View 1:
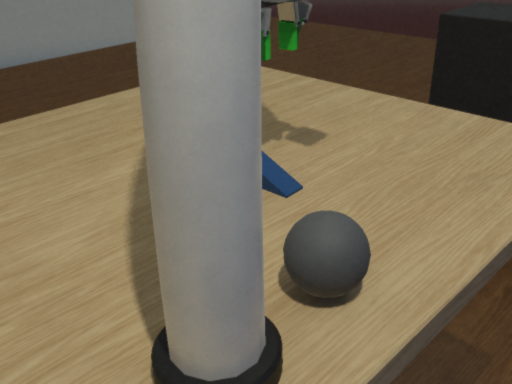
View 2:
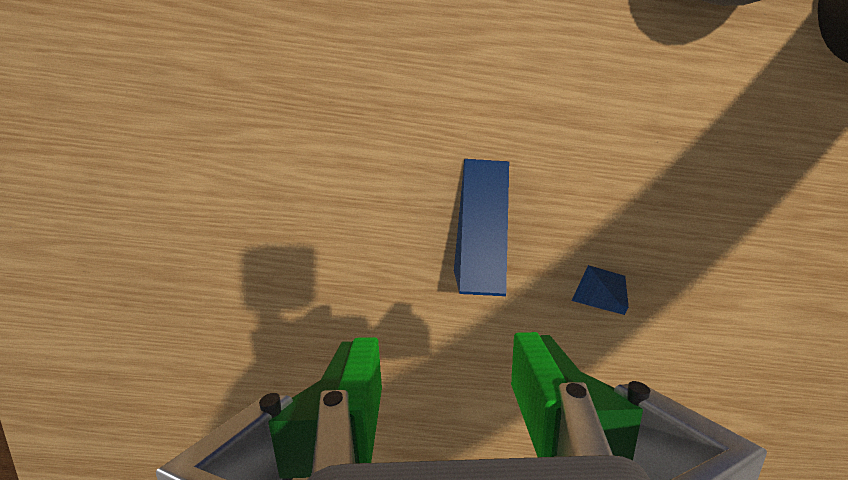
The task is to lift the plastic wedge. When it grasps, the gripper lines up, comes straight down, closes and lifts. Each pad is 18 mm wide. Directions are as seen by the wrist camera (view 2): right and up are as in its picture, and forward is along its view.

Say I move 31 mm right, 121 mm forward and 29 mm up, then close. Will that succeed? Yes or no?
Yes

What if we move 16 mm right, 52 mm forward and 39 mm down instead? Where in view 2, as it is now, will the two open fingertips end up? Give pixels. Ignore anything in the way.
(428, 406) and (518, 403)

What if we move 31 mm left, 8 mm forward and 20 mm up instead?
(295, 297) and (418, 293)
